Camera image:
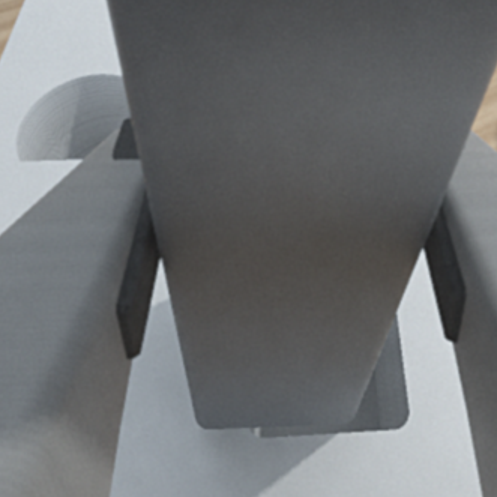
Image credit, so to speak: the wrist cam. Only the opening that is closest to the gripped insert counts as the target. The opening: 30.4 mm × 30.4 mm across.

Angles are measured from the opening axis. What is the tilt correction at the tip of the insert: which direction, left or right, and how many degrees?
Right, 3°

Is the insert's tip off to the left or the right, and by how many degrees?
The left, 3°

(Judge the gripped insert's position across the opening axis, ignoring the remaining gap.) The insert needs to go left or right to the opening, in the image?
Right
